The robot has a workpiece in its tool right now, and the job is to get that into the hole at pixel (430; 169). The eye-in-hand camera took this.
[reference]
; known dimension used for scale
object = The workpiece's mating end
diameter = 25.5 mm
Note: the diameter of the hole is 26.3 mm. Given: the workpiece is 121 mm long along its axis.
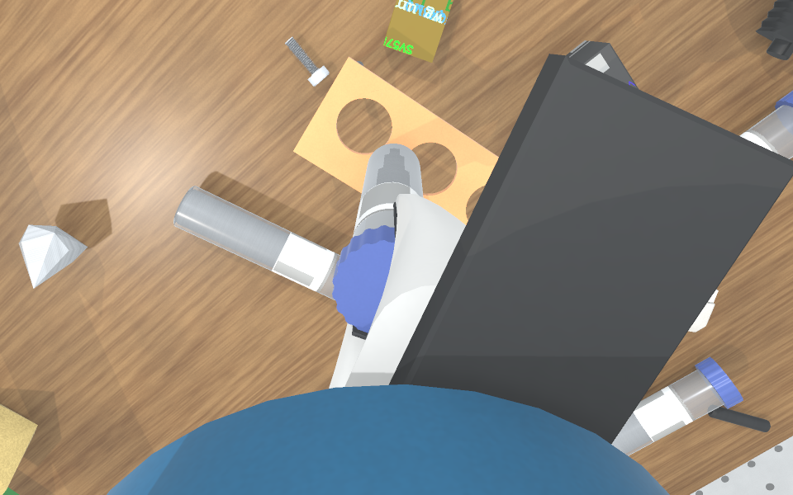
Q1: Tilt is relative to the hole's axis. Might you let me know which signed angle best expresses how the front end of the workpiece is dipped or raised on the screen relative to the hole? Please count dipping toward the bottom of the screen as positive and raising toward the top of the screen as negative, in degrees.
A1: -3°
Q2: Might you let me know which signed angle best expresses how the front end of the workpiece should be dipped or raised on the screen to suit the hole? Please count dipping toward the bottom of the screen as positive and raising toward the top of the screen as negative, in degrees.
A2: +3°
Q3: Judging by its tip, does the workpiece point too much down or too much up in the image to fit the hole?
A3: up
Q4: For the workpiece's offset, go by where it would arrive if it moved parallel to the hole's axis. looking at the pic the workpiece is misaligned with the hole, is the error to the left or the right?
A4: to the left
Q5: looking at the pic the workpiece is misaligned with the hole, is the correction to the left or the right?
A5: to the right
